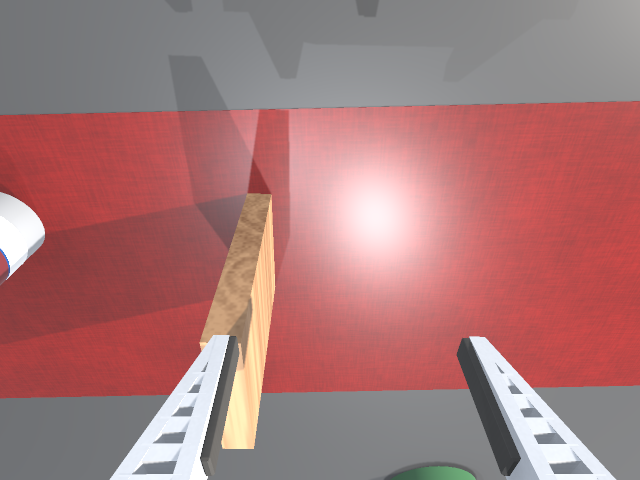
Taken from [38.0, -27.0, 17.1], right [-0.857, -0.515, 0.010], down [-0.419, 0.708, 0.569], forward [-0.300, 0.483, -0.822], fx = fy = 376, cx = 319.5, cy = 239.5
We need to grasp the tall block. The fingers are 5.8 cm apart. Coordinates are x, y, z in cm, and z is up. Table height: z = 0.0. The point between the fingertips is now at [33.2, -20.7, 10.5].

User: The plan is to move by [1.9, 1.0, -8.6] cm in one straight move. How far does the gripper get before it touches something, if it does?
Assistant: About 7.3 cm

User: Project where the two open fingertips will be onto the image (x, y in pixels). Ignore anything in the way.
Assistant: [223, 189] and [352, 191]
